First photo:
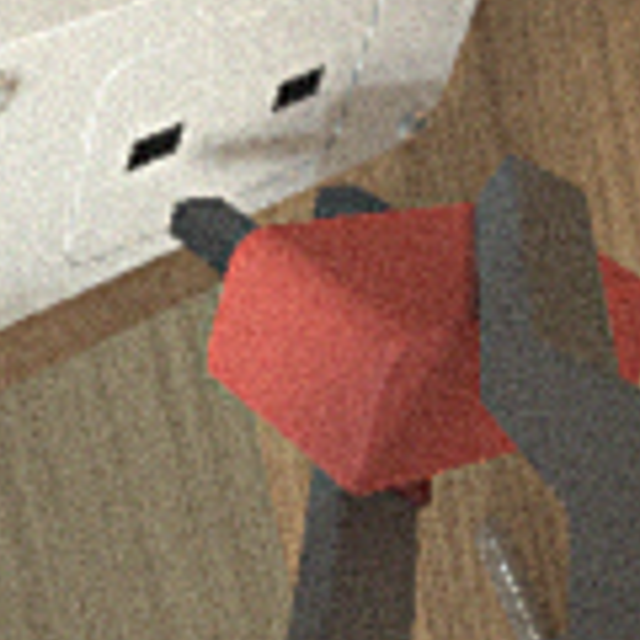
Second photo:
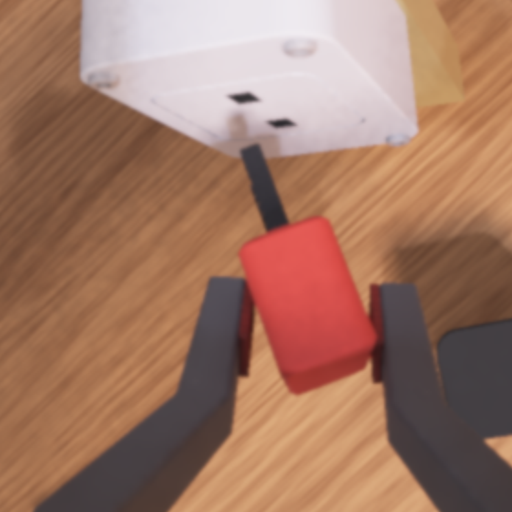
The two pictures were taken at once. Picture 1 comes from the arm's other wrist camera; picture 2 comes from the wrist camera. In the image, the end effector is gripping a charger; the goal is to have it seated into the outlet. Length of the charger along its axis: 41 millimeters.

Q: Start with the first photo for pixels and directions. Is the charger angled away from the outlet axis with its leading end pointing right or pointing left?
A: Left
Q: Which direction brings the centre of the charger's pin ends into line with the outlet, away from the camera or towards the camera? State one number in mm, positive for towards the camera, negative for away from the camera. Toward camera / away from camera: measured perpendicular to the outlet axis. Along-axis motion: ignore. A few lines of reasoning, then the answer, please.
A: The first photo: leading end at (263, 205), outlet at (229, 117)
The second photo: leading end at (254, 168), outlet at (263, 111)
Let g be the gap along the axis, d the offset away from the first photo's camera, and s the offset to the right in the first photo
s ≈ -3.8 mm
In the first photo it looks 10.2 mm out along the axis: 0.87 g + 0.49 d + 0.01 s = 10.2
In the second photo it looks -2.4 mm across the axis (right is positive): -0.55 d + 0.84 s = -2.4
Solving: g = 12.6 mm, d = -1.4 mm
=> -1.4
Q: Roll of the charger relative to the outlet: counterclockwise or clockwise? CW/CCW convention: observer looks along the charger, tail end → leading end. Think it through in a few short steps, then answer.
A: Across its leading end, its midline runs from (259, 220) to (267, 189)
Matched to the outlet, that would run from (263, 219) to (263, 190)
So it's rolled about 18° clockwise
=> Clockwise
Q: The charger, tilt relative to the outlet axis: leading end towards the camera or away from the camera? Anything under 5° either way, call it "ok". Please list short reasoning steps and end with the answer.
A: If it were straight, the charger would be seen about 64° from end-on
It's seen about 49° from end-on
Its tail end leans 64 - 49 = 15° towards the camera, so its leading end points away from the camera
=> Away
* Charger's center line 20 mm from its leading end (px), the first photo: (379, 285)
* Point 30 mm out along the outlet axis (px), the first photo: (385, 292)
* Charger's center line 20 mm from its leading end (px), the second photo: (289, 262)
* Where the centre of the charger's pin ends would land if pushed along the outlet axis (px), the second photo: (252, 107)
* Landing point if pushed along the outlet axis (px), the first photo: (202, 133)
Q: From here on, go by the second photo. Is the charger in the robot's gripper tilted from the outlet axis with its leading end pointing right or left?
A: Left
